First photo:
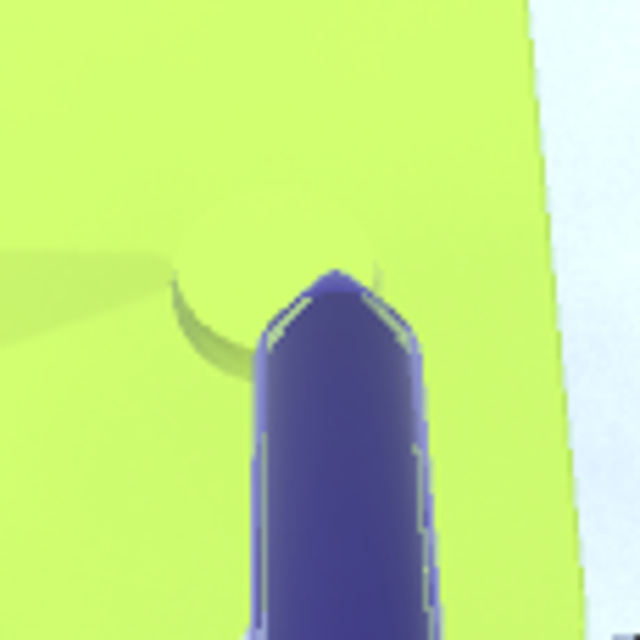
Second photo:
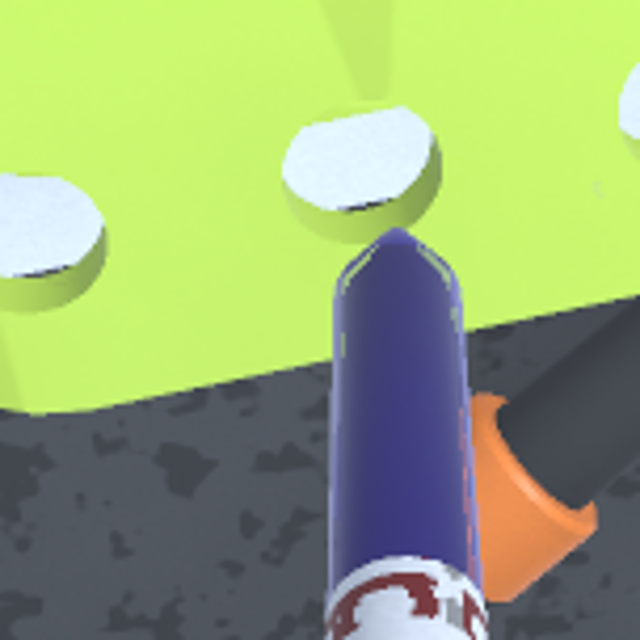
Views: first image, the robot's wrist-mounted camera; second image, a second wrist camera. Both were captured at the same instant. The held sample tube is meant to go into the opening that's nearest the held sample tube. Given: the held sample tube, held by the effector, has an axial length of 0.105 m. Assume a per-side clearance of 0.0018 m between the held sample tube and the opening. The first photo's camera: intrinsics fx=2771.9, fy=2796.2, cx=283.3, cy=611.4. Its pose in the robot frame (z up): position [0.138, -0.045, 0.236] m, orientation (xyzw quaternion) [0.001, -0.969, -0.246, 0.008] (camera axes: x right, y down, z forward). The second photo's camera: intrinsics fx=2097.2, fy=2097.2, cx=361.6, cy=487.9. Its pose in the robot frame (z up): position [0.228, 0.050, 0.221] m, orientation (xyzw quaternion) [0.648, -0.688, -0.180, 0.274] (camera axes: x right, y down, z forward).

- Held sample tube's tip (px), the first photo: [335, 288]
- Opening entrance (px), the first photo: [276, 287]
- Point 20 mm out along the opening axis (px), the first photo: [280, 407]
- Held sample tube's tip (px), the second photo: [396, 241]
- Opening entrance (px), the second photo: [362, 174]
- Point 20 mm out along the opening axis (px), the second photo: [397, 291]
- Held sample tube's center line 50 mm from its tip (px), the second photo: [405, 600]
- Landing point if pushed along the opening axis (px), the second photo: [386, 210]
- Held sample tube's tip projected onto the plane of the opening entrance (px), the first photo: [333, 258]
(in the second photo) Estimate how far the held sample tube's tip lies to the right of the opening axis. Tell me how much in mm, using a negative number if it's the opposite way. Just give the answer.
+1.1
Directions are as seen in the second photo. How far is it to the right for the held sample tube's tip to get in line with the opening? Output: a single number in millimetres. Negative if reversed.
-1.1
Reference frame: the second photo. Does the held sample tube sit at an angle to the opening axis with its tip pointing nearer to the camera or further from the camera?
Further
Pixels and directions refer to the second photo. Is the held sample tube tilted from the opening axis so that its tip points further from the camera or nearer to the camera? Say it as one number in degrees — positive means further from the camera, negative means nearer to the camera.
+3
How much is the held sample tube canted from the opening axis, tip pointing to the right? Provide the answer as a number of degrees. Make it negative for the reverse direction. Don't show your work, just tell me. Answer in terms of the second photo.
+8
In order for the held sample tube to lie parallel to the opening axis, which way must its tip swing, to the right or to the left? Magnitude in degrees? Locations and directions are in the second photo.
Left, 8 degrees
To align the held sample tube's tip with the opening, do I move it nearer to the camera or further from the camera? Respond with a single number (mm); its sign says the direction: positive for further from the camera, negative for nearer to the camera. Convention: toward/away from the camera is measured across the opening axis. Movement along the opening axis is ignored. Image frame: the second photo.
-4.3
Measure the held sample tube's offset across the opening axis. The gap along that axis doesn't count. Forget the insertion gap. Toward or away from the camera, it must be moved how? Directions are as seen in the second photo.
Toward the camera
